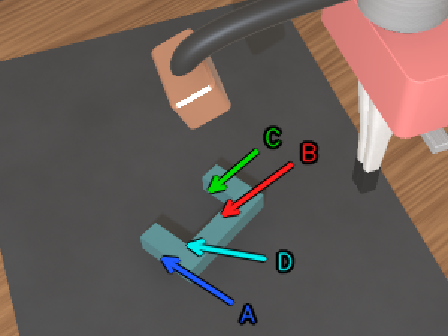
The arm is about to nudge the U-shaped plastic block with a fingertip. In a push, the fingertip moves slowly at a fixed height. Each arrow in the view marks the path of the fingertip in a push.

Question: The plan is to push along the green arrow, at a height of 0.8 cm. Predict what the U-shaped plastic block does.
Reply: It slides, and turns counterclockwise by about 10° (seen from above).
